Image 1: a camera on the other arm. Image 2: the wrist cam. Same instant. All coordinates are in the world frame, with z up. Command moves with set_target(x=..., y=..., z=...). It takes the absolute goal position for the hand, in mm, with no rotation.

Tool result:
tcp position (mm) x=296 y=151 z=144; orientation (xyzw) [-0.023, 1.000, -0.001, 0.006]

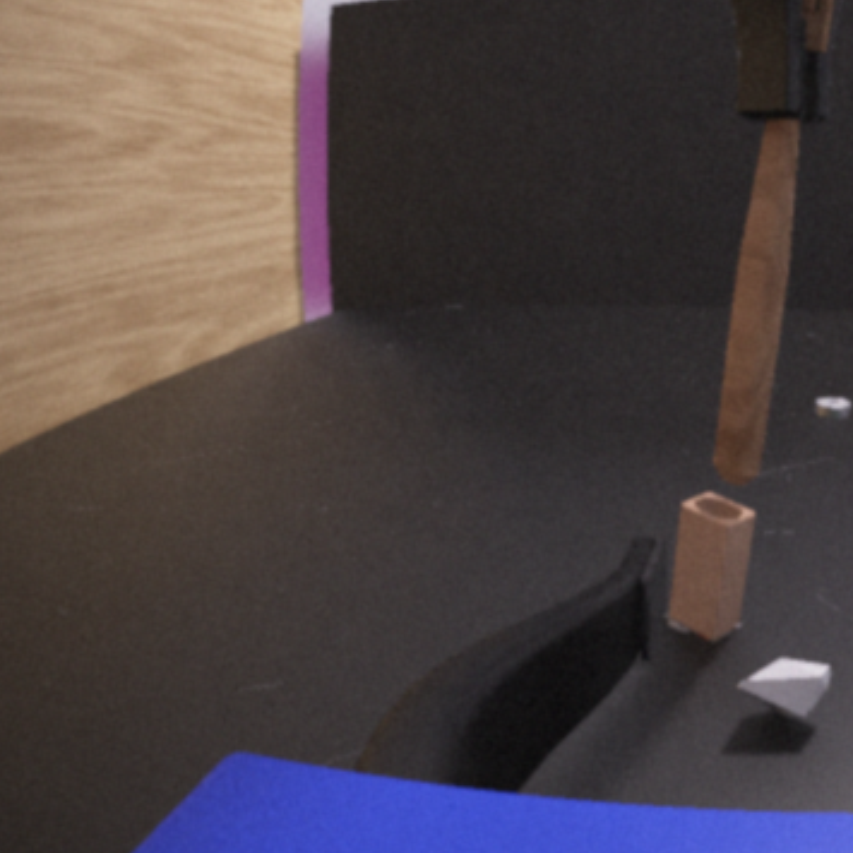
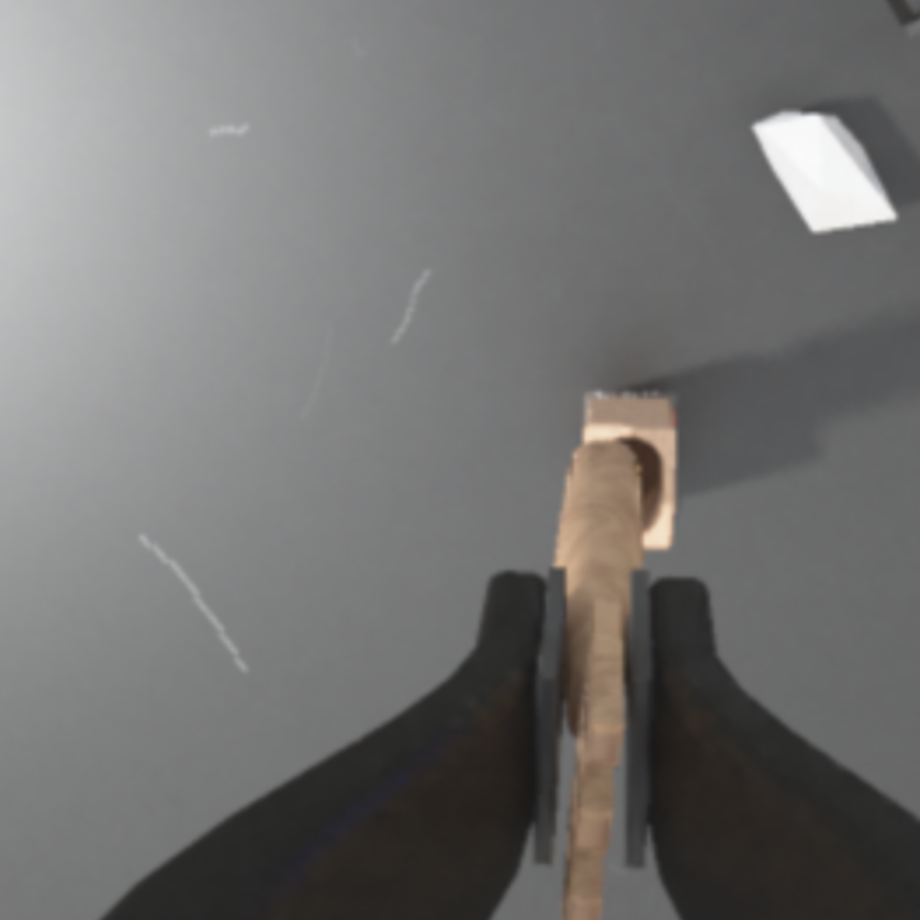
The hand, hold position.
set_target(x=296, y=151, z=144)

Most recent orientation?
[-0.023, 1.000, -0.001, 0.006]
